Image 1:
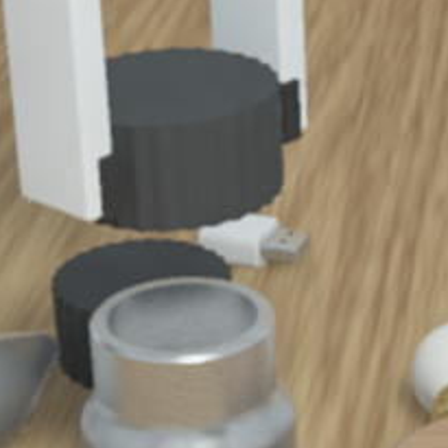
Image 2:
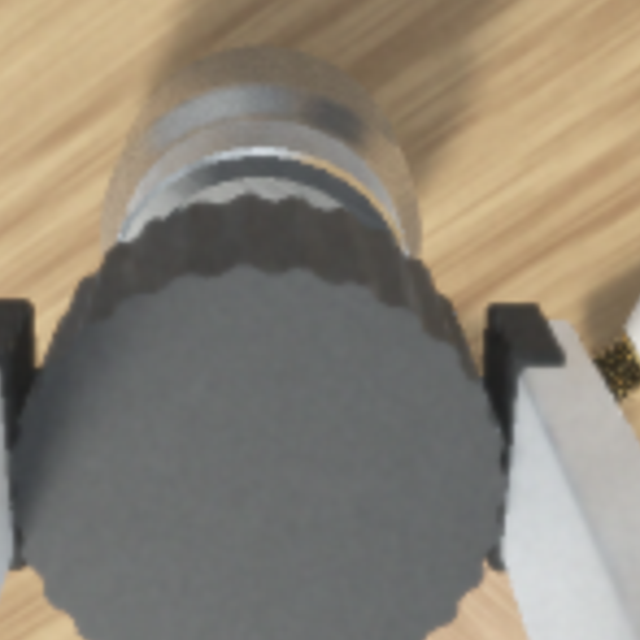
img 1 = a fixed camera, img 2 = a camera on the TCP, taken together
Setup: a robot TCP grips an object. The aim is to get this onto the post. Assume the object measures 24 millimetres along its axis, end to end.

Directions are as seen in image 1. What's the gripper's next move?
It's lined up and straight, so push it straight on.
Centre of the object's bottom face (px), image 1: (173, 187)
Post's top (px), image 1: (182, 316)
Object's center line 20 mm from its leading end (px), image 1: (168, 100)
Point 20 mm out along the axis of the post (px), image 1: (177, 234)
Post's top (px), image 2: (260, 299)
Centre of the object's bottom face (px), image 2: (259, 398)
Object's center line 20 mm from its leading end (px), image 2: (258, 483)
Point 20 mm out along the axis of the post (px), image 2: (260, 358)
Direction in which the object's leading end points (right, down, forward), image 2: [-0.01, -0.40, 0.91]
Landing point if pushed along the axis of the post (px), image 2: (260, 299)
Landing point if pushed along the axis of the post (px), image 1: (182, 316)
